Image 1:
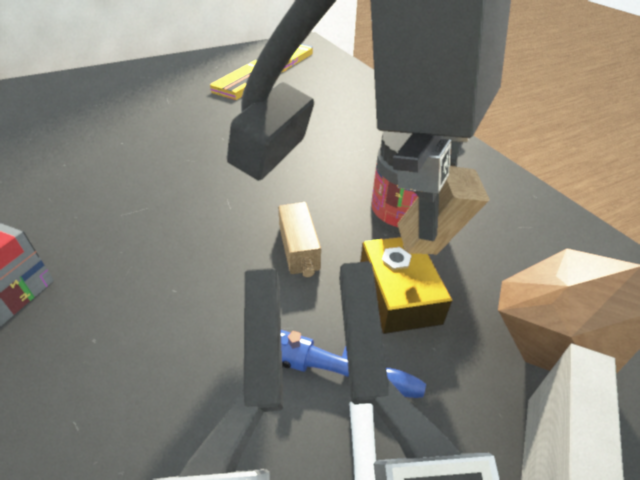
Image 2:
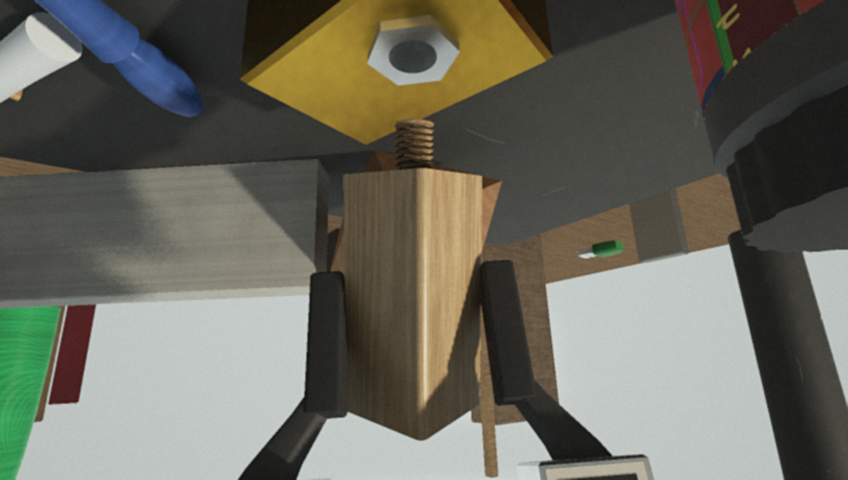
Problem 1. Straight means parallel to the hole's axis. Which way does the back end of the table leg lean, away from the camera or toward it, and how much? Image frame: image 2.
Away from the camera, 20 degrees.

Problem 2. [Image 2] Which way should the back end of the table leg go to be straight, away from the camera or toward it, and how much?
Toward the camera, 20 degrees.

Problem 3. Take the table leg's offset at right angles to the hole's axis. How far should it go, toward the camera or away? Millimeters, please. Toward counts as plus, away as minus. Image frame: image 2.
+6.0 mm

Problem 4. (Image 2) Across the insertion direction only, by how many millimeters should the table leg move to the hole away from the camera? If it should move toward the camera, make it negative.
-6.0 mm

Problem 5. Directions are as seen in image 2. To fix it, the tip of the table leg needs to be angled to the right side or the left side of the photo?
It needs to be angled to the left side.
